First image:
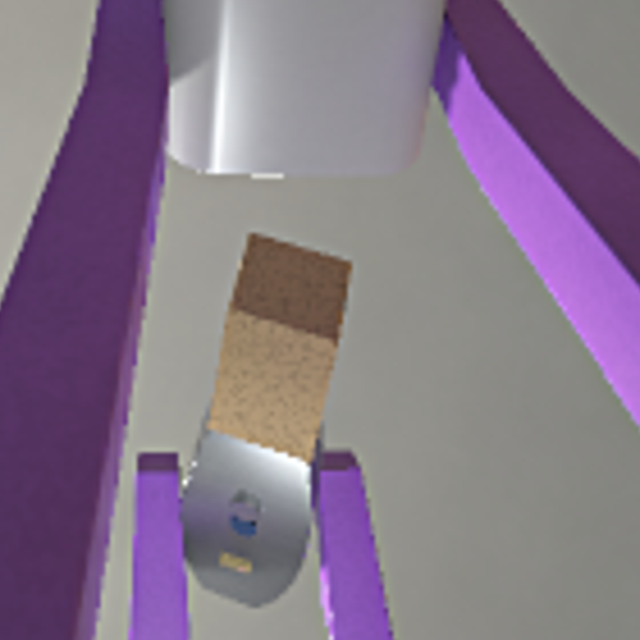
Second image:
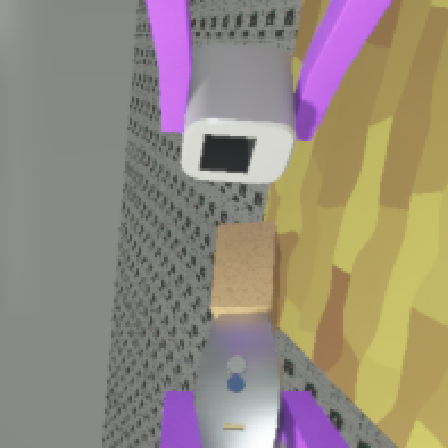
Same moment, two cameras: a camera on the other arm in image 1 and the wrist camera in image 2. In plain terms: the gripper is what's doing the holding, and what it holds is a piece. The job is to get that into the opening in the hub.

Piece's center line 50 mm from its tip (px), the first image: (242, 531)
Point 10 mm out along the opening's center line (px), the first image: (251, 178)
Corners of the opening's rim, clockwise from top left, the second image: (204, 134), (257, 137), (247, 173), (198, 170)
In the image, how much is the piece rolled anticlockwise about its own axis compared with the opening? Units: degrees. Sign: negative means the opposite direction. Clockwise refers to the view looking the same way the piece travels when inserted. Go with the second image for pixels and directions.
18
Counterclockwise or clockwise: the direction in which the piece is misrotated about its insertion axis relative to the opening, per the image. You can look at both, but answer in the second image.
counterclockwise
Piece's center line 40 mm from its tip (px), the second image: (240, 397)
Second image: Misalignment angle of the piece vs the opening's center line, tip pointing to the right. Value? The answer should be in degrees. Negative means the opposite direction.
3
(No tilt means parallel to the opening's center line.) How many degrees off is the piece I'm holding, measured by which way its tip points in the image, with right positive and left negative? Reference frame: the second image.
3°
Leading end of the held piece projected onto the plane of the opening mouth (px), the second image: (249, 155)
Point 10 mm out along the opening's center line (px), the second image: (226, 184)
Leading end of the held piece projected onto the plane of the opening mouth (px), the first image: (311, 111)
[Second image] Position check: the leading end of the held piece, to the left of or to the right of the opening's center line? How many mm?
Right, 5.8 mm
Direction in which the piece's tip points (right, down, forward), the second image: [0.15, -0.89, 0.44]
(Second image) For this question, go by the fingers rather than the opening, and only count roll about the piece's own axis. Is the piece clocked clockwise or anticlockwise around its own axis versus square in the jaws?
Anticlockwise
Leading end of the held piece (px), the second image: (250, 237)
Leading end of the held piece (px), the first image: (291, 284)
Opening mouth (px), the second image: (226, 154)
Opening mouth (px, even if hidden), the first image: (257, 109)
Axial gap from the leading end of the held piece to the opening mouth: 26.1 mm
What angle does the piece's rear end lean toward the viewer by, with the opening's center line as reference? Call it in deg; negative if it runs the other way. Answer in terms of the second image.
-2
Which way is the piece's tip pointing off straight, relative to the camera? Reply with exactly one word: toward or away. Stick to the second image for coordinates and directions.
toward
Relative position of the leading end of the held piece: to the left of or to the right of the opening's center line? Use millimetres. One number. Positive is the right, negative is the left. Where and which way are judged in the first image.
5.8
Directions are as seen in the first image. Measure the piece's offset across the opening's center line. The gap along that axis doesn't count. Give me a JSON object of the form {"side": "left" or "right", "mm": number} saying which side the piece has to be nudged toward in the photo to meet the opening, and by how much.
{"side": "left", "mm": 5.8}
